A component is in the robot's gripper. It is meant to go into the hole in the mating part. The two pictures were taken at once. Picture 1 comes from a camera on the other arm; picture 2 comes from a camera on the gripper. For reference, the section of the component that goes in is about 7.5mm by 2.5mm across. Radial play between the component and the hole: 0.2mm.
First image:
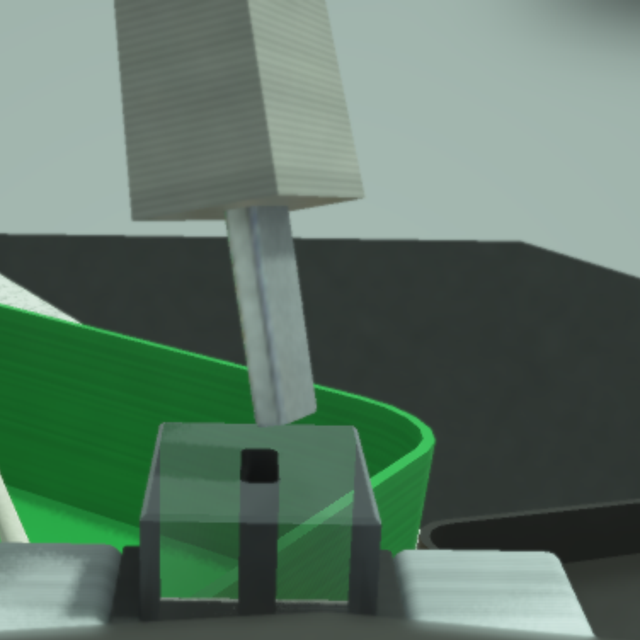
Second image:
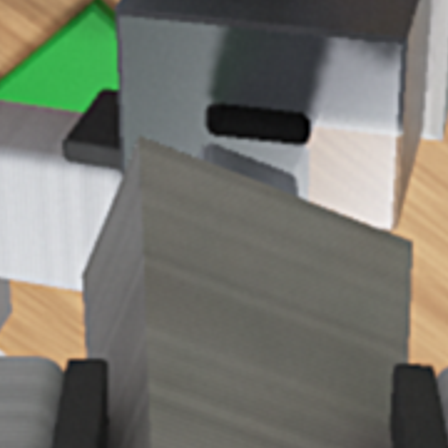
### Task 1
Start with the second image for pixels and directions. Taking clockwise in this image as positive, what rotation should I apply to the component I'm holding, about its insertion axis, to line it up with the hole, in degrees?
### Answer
-21.2°
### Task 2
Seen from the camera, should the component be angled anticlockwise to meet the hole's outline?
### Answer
Yes
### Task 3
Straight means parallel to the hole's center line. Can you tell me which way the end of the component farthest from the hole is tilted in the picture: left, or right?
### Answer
Right
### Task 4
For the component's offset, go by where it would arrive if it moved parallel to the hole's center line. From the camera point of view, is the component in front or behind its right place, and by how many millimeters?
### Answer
Behind, 1.9 mm
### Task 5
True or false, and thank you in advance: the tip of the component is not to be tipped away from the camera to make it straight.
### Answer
True
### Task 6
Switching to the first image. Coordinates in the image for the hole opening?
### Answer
(259,465)
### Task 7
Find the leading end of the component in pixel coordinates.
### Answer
(287,419)
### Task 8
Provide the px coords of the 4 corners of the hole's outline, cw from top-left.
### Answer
(240,448), (277,448), (279,483), (240,483)
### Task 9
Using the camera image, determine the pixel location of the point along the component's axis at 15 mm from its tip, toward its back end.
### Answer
(257,210)
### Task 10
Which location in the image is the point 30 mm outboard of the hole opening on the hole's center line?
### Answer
(270,31)
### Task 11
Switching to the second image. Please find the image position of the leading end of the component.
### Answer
(246,172)
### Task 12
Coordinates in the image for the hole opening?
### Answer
(258,124)
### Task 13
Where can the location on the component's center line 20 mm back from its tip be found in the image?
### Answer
(247,290)
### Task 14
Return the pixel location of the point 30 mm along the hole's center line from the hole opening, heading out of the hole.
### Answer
(158,367)
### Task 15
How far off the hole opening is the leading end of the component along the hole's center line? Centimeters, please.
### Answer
0.36 cm
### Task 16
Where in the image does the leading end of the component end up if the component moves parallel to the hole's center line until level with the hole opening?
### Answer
(256,147)
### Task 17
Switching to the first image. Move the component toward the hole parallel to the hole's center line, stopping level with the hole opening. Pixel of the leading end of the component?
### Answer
(286,466)
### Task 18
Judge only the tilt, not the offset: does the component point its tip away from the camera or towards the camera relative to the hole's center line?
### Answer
Towards
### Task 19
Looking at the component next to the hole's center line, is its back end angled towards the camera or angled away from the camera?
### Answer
Away
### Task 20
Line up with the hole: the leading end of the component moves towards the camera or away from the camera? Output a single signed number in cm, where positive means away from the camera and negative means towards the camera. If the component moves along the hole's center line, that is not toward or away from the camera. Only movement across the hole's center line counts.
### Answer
0.01
